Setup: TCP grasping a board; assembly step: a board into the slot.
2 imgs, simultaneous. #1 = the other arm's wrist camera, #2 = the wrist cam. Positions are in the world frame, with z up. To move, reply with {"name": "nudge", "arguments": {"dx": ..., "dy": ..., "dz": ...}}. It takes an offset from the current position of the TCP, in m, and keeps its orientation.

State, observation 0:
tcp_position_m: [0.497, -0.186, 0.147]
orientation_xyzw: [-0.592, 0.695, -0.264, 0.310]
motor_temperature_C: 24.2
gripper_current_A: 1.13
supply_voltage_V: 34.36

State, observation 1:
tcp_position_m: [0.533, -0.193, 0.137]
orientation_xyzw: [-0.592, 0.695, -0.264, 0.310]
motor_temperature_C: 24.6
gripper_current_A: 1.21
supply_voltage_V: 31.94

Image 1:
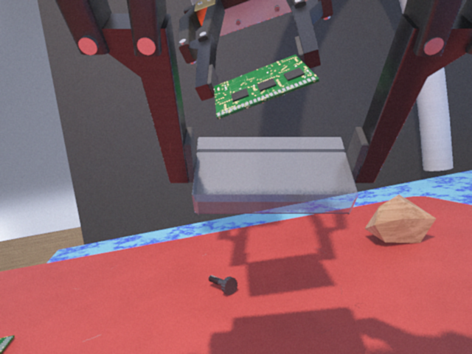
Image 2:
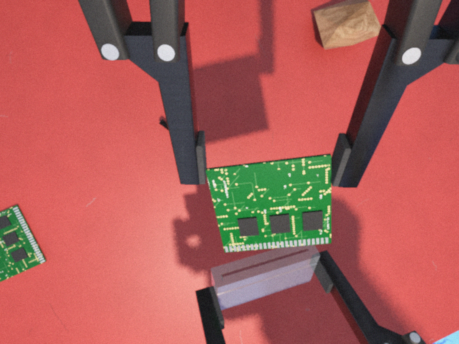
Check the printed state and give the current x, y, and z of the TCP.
[0.533, -0.193, 0.137]
